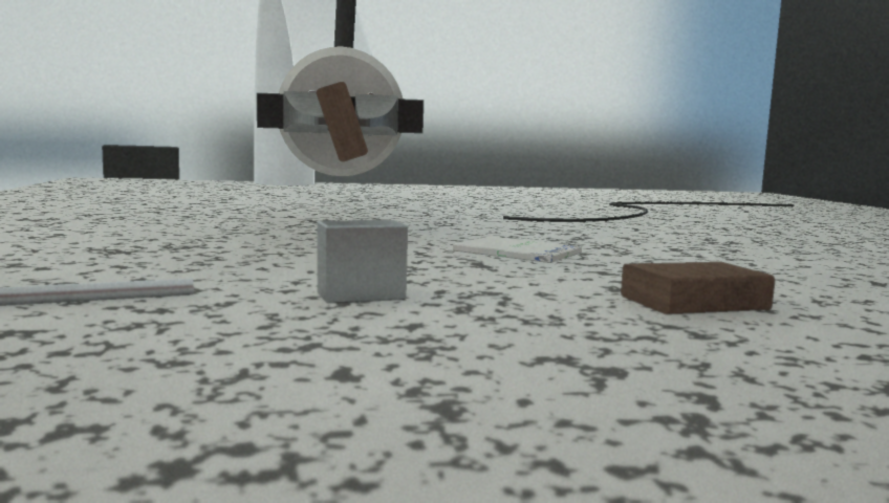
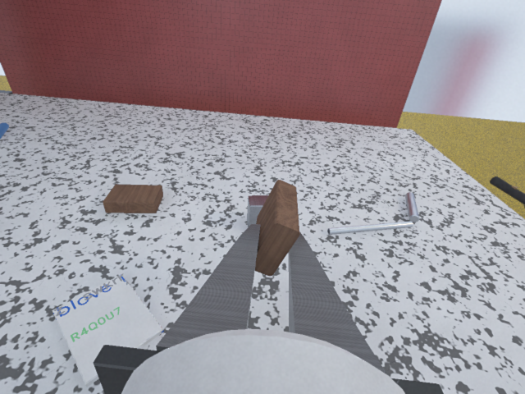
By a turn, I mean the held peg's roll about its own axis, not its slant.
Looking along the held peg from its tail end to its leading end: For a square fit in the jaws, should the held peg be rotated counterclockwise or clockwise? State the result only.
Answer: Counterclockwise
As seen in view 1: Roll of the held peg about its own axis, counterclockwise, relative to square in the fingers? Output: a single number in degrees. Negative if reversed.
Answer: 19
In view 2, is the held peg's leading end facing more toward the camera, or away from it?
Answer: Away
